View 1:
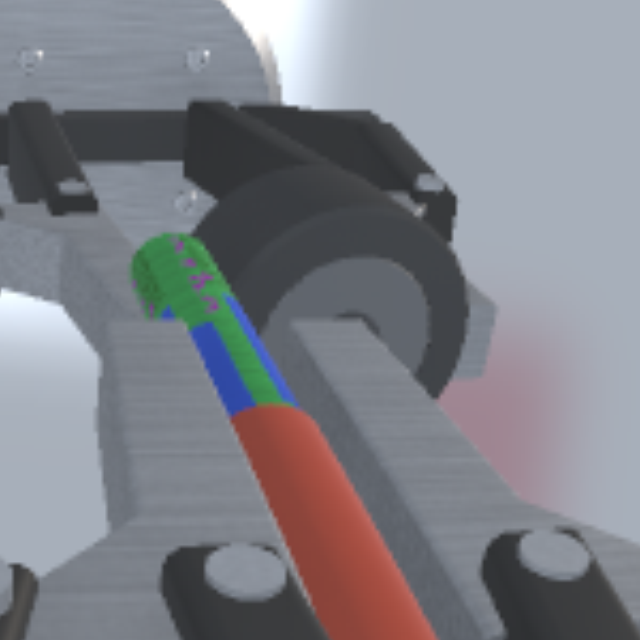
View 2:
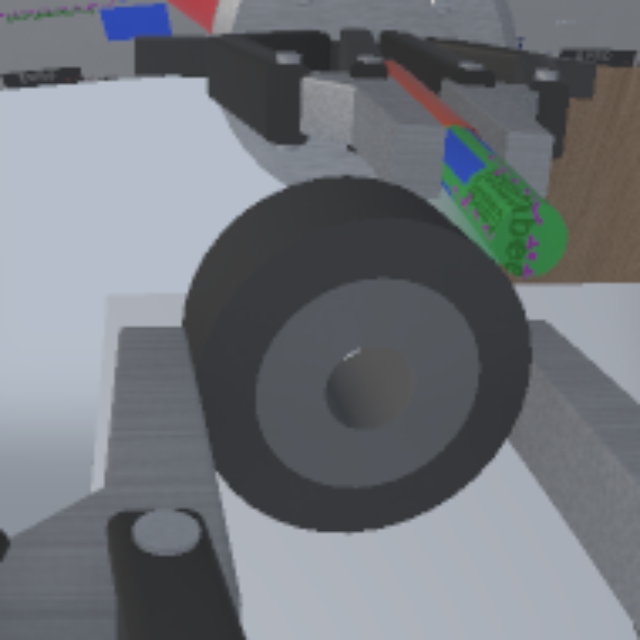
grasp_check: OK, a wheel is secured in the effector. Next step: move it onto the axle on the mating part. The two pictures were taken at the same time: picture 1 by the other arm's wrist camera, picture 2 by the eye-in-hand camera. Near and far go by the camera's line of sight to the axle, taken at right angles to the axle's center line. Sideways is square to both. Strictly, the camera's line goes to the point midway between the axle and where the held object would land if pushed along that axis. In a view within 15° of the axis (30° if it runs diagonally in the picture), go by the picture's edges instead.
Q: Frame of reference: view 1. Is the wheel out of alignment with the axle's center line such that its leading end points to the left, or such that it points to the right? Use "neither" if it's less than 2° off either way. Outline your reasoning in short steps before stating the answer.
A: Leading end at (346, 347)
10 mm back along its center line: (312, 313)
If it were straight, that would be at (321, 314)
The difference has a component of 9.7 px to the left
At about 7.32 px/mm, that's 9.7 / 7.32 = 1.3 mm
Its back end leans asin(1.3 / 10) = 7° that way, so its leading end points to the right
So: right
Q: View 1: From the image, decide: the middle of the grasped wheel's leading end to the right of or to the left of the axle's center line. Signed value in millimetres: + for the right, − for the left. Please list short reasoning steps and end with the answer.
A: Leading end at (346, 347), axle at (170, 271)
Gap along the axis ≈ 2.4 mm
Pushed straight on, it lands at (352, 356)
Its miss has a component of 192.5 px to the right
Scale that way ≈ 8.3 px/mm
Offset = 192.5 / 8.3 = 23.2 mm
So: 23.2
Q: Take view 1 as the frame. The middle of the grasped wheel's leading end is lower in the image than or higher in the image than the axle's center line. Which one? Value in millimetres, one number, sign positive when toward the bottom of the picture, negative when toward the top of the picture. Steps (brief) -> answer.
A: Leading end at (346, 347), axle at (170, 271)
Gap along the axis ≈ 2.4 mm
Pushed straight on, it lands at (352, 356)
Its miss has a component of 85.1 px toward the bottom of the picture
Scale that way ≈ 8.02 px/mm
Offset = 85.1 / 8.02 = 10.6 mm
So: 10.6
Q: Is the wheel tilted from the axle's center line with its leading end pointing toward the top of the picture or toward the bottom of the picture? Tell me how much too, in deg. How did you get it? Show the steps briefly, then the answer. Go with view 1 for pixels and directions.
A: Leading end at (346, 347)
10 mm back along its center line: (312, 313)
If it were straight, that would be at (321, 314)
The difference has a component of 1.0 px toward the top of the picture
At about 7.23 px/mm, that's 1.0 / 7.23 = 0.1 mm
Its back end leans asin(0.1 / 10) = 1° that way, so its leading end points toward the bottom of the picture
So: down, 1°
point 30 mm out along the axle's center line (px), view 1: (128, 189)
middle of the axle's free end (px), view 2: (531, 240)
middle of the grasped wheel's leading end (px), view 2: (334, 324)
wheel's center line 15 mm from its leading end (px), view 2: (368, 384)
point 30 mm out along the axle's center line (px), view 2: (625, 355)
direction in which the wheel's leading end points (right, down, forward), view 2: [0.01, -0.42, 0.91]
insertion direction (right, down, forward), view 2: [0.14, -0.43, 0.89]
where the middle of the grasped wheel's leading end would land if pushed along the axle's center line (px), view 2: (332, 315)
